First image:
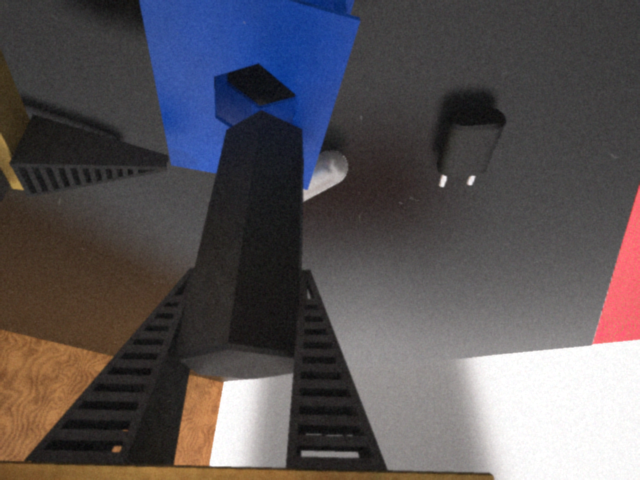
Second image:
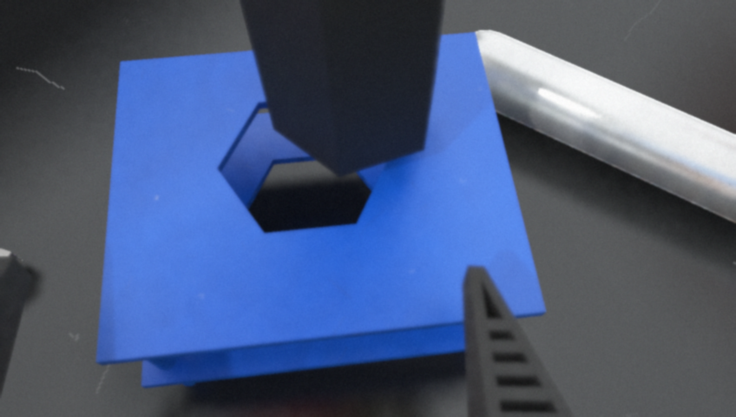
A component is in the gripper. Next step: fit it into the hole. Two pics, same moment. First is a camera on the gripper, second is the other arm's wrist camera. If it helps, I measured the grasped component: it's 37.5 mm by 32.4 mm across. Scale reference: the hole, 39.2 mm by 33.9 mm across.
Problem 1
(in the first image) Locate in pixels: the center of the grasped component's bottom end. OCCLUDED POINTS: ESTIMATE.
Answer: (267, 145)
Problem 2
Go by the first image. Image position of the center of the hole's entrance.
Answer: (255, 107)
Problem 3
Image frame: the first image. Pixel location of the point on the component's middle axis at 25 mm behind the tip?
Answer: (262, 185)
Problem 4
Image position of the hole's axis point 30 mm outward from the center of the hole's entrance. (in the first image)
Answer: (244, 155)
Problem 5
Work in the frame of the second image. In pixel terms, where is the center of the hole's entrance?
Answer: (304, 160)
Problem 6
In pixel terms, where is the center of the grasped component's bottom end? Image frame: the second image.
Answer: (356, 107)
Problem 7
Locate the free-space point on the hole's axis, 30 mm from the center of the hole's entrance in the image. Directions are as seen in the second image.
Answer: (291, 74)
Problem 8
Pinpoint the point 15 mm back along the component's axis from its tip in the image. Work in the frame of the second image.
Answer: (353, 61)
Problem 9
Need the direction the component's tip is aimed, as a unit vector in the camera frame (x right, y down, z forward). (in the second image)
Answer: [0.02, 0.47, 0.88]
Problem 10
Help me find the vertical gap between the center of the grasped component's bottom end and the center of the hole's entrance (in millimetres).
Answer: 8
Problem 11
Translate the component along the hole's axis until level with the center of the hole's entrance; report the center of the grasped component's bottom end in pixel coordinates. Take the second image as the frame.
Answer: (356, 127)
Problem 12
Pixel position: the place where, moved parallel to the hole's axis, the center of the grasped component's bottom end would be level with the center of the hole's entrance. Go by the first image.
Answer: (269, 134)
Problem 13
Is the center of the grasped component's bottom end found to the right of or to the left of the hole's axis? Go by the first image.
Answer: right
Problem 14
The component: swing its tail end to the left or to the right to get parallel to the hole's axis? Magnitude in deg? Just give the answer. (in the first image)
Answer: 2° left
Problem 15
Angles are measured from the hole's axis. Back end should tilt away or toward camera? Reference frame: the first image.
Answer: away
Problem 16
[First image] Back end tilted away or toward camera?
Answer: toward
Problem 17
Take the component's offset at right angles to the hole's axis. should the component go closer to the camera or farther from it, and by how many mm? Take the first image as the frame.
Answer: closer to the camera, 12 mm
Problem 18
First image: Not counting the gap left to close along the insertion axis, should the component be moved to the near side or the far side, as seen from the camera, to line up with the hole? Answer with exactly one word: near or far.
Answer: near
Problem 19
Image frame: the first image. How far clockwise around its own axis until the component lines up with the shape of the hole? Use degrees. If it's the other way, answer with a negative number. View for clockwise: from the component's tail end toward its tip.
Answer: 13
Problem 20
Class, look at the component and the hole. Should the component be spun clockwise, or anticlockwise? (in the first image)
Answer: clockwise
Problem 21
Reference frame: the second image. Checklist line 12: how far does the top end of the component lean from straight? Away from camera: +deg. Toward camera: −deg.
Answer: 2°
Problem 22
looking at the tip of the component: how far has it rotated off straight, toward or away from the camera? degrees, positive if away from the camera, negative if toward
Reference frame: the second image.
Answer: -2°
